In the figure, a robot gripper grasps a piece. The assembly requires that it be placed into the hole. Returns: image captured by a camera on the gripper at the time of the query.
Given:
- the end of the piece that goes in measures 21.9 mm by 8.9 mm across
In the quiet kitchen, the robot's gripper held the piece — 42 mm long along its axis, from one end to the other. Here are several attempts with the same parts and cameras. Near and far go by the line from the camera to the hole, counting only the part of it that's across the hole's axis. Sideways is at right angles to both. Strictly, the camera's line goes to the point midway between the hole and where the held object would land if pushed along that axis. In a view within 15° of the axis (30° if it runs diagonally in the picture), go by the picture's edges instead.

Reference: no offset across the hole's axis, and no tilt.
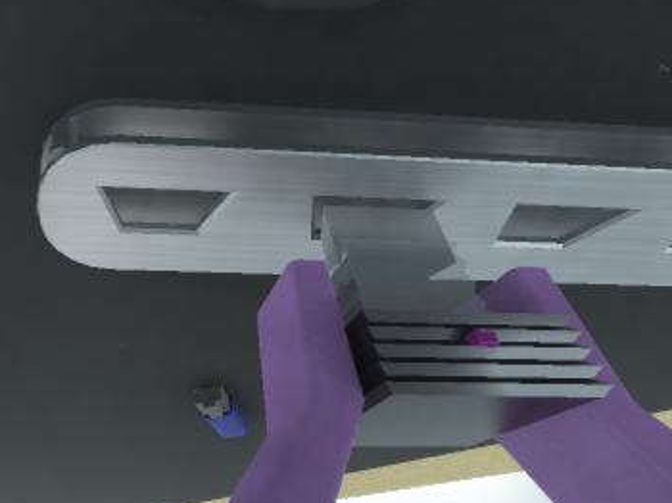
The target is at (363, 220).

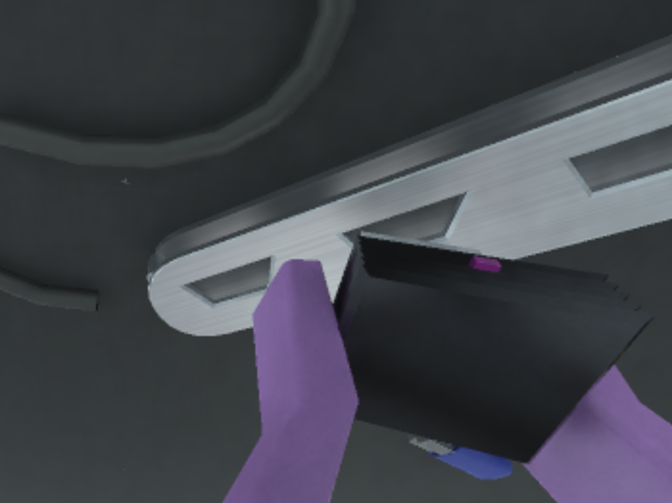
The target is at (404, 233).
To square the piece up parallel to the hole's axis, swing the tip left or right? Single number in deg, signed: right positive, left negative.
-0.2

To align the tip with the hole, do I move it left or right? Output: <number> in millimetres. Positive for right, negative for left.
1.0

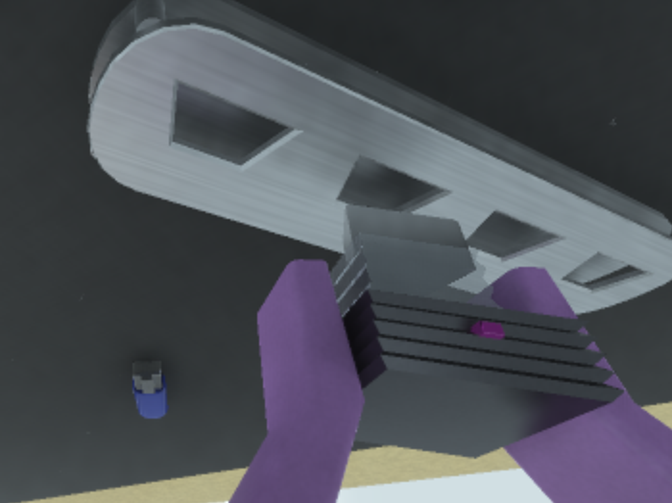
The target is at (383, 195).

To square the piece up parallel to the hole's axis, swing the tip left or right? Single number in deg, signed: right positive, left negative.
-4.1

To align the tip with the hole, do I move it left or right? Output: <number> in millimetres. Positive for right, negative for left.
1.5

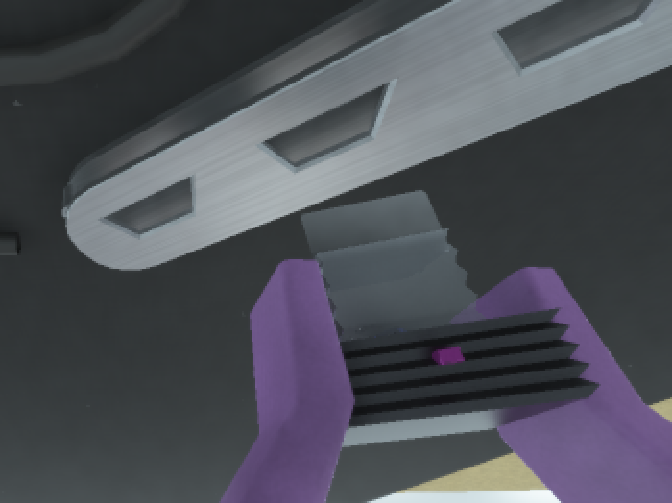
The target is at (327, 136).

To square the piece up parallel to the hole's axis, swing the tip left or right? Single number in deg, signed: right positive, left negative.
0.0

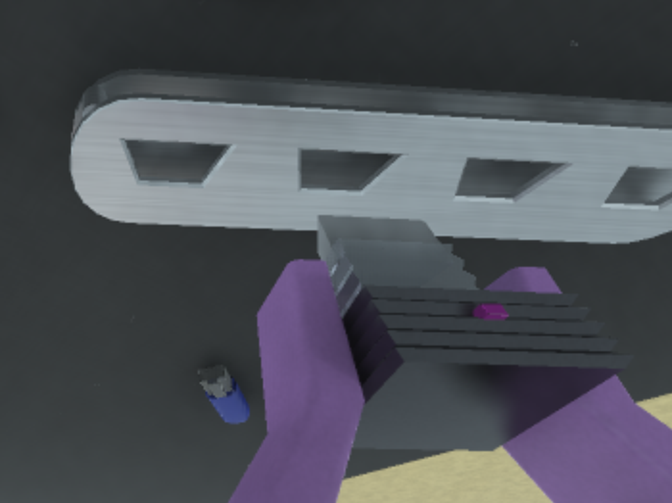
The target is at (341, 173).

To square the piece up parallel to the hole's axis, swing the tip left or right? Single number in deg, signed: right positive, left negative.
3.4

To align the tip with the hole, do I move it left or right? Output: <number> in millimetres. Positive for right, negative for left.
1.5

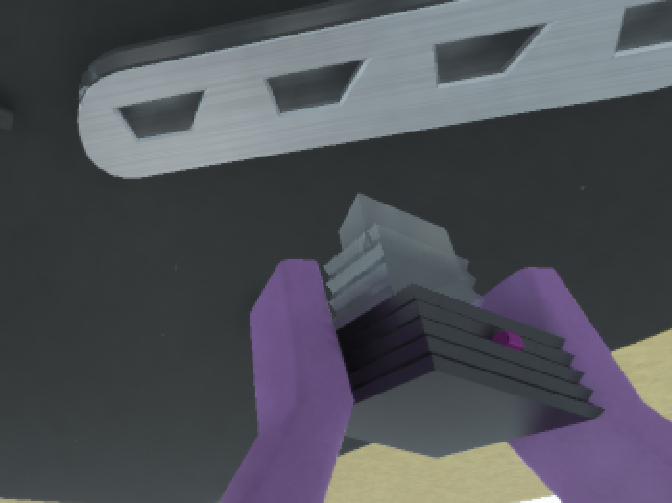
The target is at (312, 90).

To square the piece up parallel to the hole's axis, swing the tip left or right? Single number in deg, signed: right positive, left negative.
-5.3

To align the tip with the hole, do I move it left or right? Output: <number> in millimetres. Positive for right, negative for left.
-2.9

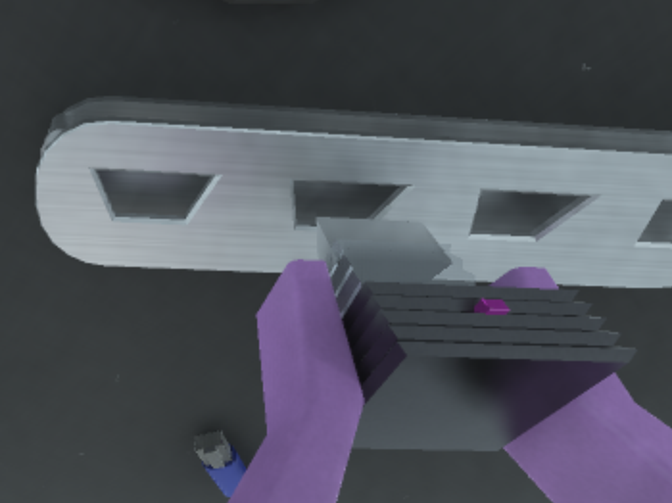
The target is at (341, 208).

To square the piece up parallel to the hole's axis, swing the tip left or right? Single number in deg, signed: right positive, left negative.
-0.8

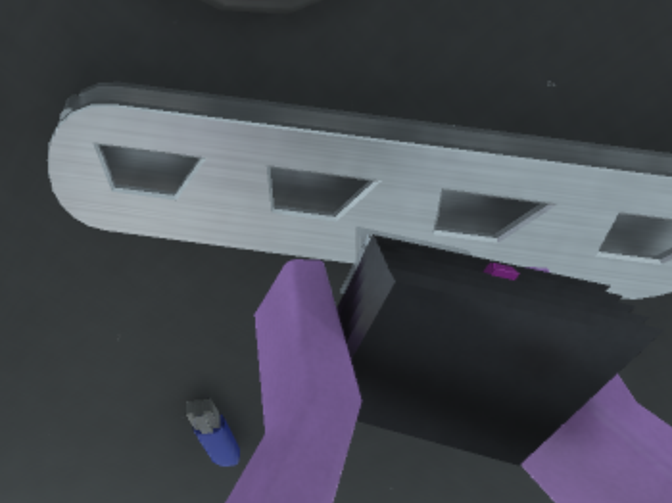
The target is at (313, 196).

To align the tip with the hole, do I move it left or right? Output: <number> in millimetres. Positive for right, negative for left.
-12.0
